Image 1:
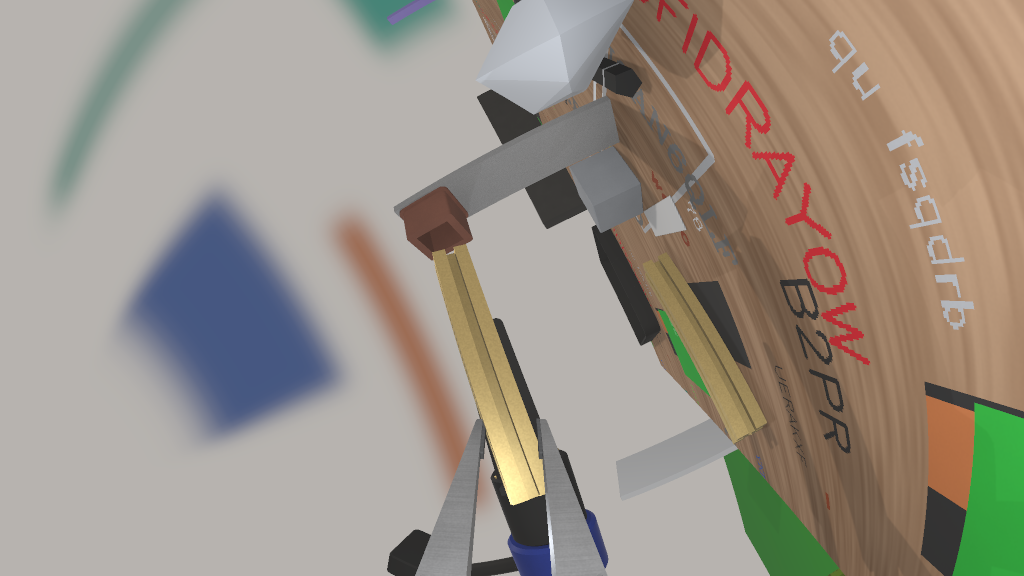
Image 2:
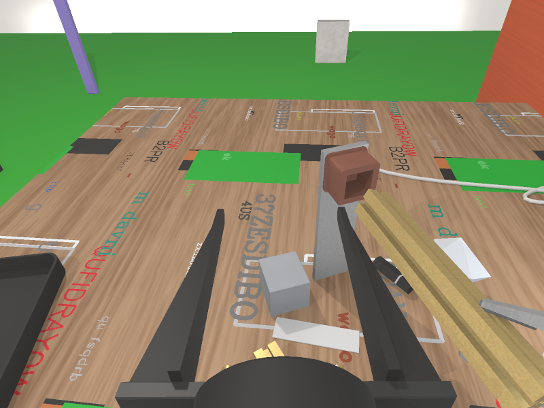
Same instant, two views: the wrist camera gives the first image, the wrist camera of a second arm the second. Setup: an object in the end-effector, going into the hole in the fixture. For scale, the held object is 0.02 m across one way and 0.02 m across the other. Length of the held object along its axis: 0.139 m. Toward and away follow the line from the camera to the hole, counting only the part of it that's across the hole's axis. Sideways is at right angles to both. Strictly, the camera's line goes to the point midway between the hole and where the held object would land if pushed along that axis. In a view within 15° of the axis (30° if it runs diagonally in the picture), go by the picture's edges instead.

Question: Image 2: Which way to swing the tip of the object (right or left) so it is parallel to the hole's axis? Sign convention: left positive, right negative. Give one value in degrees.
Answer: 2

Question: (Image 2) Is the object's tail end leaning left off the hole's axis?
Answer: Yes

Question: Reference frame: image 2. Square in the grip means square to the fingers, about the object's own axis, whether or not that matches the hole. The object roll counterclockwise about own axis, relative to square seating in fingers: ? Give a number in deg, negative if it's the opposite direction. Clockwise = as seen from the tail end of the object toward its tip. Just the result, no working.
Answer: -3

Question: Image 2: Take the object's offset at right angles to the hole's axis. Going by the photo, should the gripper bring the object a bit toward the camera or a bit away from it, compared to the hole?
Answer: A bit toward the camera, 2.8 mm.

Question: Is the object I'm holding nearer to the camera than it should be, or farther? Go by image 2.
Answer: It's farther than it should be.

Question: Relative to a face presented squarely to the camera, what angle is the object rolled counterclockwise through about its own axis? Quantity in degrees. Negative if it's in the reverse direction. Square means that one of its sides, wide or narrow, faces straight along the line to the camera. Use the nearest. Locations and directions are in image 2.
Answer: 27

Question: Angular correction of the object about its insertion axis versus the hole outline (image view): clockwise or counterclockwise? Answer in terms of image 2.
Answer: counterclockwise

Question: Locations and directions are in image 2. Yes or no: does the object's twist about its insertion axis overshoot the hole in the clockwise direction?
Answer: Yes

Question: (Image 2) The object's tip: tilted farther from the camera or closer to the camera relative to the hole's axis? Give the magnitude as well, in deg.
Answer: 0°

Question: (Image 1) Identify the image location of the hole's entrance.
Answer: (440, 238)

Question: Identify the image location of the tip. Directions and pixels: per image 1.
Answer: (450, 258)

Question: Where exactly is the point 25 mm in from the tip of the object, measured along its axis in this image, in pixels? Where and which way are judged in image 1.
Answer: (461, 293)

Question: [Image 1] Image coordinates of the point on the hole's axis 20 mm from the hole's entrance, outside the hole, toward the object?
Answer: (447, 263)

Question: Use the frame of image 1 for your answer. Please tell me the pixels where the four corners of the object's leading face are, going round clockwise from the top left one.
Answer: (432, 252), (466, 243), (467, 264), (435, 272)

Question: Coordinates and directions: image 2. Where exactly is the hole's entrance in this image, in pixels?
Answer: (358, 184)

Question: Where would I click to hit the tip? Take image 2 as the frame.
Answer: (371, 201)

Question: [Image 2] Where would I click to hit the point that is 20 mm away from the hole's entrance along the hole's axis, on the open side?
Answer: (373, 200)

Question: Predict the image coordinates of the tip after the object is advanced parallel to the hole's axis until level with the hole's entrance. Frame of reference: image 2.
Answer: (358, 187)

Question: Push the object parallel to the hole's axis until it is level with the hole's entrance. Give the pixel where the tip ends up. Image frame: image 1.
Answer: (444, 236)

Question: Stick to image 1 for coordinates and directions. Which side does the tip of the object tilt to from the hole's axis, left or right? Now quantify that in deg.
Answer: 2° left

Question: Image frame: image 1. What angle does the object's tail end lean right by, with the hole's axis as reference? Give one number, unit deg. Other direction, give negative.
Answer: 2

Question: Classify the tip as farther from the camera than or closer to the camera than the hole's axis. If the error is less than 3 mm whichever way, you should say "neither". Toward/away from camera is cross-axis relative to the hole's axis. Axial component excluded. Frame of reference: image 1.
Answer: neither

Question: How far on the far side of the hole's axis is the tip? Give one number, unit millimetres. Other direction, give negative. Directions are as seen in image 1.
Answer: -1.6
